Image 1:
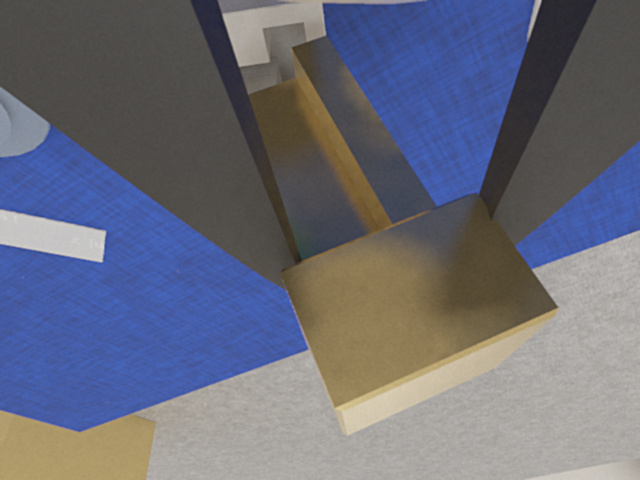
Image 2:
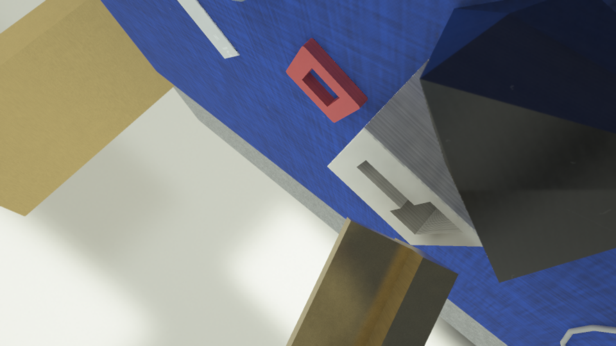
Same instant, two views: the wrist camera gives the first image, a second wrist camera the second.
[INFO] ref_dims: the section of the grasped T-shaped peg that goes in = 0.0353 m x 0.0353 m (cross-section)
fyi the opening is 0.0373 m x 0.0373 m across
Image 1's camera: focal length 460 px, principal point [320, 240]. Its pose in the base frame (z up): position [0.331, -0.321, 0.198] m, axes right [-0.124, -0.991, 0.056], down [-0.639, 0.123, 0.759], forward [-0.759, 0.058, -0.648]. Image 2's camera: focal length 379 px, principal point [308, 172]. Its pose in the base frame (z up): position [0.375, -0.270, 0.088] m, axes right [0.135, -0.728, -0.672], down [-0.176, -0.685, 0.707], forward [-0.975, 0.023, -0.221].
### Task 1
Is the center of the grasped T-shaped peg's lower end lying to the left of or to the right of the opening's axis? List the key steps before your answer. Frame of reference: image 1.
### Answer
Tip at [283, 94], opening at [261, 79]
Gap along the axis ≈ 12.6 mm
Pushed straight in, it lands at [283, 75]
Its miss has a component of 21.5 px right
Scale that way ≈ 2.74 px/mm
Offset = 21.5 / 2.74 = 7.8 mm
Answer: right
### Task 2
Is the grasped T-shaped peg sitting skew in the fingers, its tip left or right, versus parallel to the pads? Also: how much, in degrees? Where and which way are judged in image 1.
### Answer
18 degrees left
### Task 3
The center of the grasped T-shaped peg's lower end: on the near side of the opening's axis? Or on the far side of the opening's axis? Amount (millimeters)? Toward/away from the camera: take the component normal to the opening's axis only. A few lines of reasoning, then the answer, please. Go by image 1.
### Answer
Image 1: tip at [283, 94], opening at [261, 79]
Image 2: tip at [393, 239], opening at [398, 198]
Let g be the gap along the axis, d the offset away from image 1's camera, and s the offset to the right in image 1
s ≈ 7.9 mm
In image 1 it looks 4.1 mm out along the axis: 0.51 g + 0.86 d - 0.04 s = 4.1
In image 2 it looks 12.3 mm out along the axis: 0.95 g + 0.29 d + 0.13 s = 12.3
Solving: g = 12.6 mm, d = -2.3 mm
Answer: 2.3 mm to the near side
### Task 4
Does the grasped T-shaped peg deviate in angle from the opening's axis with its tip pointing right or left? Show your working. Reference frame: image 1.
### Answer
Tip at [283, 94]
50 mm back along its center line: [340, 204]
If it were straight, that would be at [283, 194]
The difference has a component of 59.2 px right
At about 3.44 px/mm, that's 59.2 / 3.44 = 17.2 mm
Its rear end leans asin(17.2 / 50) = 20° that way, so its tip points left
Answer: left
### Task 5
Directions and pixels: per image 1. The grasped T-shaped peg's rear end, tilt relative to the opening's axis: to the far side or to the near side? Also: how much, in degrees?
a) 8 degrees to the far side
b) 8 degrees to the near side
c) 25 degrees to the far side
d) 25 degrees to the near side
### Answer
a
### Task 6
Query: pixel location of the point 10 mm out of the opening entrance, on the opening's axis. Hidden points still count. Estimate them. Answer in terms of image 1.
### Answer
[260, 95]
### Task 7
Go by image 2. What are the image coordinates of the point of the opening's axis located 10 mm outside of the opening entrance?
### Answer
[381, 218]
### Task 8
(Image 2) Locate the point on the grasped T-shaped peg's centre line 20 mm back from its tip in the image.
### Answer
[369, 290]
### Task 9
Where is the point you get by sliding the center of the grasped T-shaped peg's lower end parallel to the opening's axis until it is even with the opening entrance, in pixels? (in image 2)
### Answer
[415, 213]
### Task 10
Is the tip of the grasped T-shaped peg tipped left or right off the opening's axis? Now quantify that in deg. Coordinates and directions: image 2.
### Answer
14 degrees left
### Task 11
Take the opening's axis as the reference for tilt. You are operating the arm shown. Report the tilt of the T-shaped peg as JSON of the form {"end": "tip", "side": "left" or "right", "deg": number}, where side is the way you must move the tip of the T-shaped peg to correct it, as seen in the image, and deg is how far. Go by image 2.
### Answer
{"end": "tip", "side": "right", "deg": 14}
